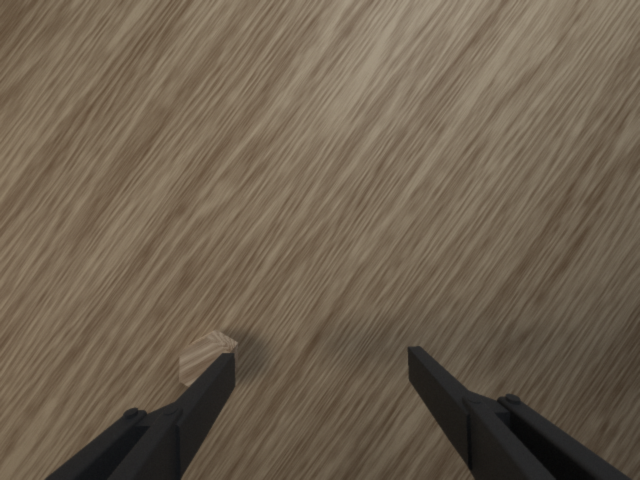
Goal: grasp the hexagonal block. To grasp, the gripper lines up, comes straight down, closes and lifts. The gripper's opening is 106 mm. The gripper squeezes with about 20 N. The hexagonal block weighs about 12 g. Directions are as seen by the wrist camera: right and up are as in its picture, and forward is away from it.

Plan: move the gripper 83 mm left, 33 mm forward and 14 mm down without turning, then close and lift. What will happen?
It's held firmly, and lifts cleanly.
